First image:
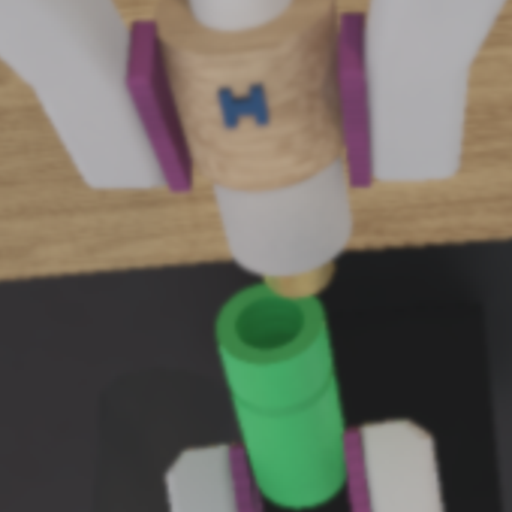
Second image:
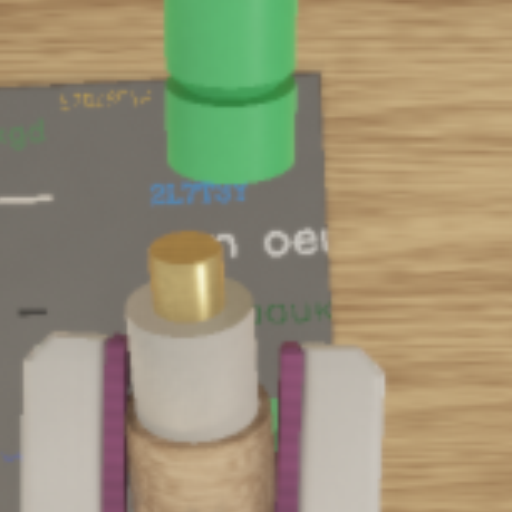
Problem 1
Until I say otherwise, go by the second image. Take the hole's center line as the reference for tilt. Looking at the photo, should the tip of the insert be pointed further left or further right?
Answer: It should be pointed further right.
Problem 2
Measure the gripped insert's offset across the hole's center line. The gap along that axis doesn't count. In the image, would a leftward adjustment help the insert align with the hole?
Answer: No
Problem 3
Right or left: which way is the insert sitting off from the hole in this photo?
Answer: left
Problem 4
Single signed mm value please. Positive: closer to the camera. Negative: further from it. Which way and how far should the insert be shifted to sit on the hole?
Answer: -1.0
